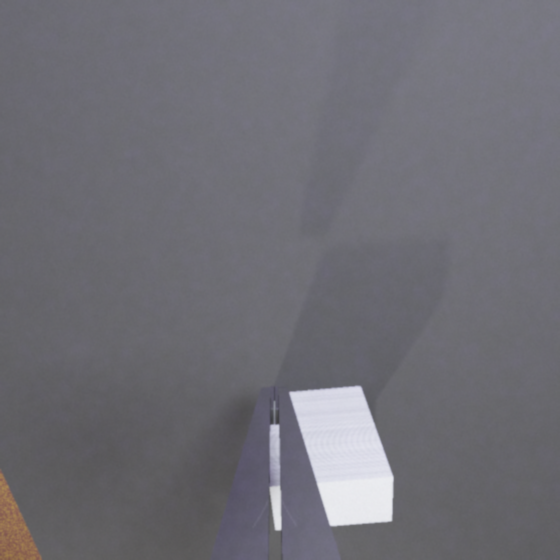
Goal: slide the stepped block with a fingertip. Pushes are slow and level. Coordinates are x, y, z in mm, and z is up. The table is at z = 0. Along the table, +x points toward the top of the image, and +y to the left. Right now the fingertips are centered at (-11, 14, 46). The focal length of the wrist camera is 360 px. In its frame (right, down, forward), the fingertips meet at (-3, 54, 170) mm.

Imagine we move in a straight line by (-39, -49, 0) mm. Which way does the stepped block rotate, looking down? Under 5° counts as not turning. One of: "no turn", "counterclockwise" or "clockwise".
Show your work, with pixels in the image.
The push goes from (274, 393) to (370, 455).
In the image, it goes mostly right.
The center of mass is at (322, 454). Projected to the push's height, it's at (327, 485).
The push's line passes above the center of mass.
Pushing right, above the center of mass, turns it clockwise.
Answer: clockwise
